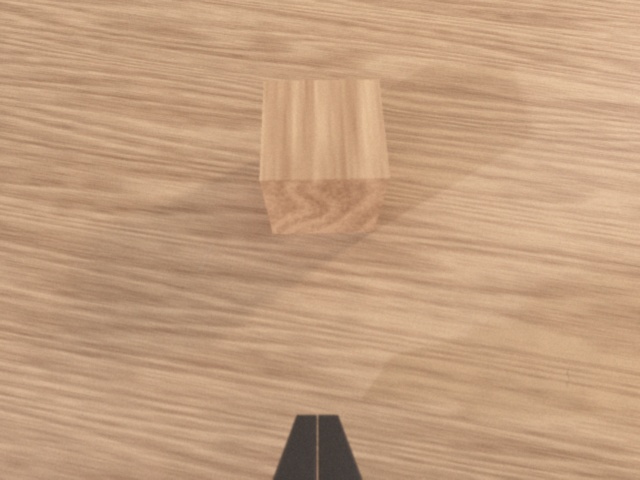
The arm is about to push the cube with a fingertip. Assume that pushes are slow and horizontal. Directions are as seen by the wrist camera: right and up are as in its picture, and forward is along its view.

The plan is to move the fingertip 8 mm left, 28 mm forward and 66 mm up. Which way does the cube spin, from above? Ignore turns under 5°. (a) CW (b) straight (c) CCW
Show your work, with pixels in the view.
The push goes from (317, 426) to (293, 178).
In the view, it goes mostly up.
The center of mass is at (322, 161). Projected to the push's height, it's at (322, 170).
The push's line passes left of the center of mass.
Pushing up, left of the center of mass, turns it clockwise.
Answer: a

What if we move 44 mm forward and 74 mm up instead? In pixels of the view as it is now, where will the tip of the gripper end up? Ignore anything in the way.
(318, 162)

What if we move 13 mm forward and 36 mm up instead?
(317, 275)
